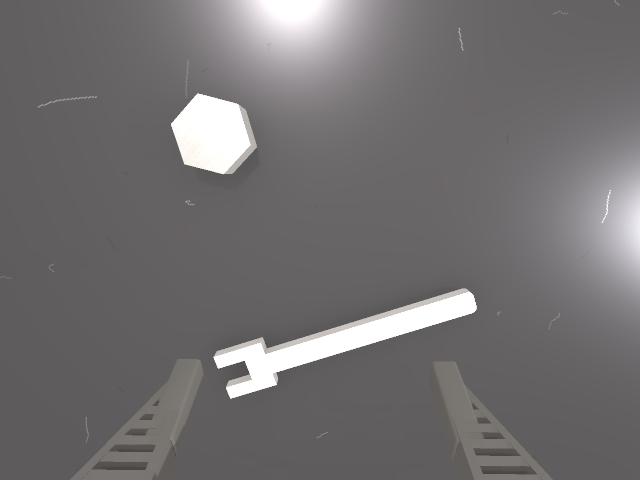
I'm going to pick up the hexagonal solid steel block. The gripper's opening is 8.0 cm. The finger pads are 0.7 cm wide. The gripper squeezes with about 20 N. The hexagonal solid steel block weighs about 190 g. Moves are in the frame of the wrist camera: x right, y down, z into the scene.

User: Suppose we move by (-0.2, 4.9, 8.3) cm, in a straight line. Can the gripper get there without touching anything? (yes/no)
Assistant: yes

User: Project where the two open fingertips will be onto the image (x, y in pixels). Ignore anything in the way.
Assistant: (244, 406) and (385, 408)
